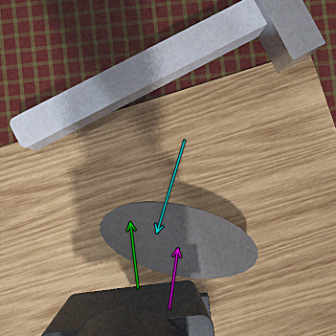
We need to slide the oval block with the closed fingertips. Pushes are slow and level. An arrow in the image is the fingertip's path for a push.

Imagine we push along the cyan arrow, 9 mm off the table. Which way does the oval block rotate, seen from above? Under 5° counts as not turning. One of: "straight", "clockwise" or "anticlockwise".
anticlockwise
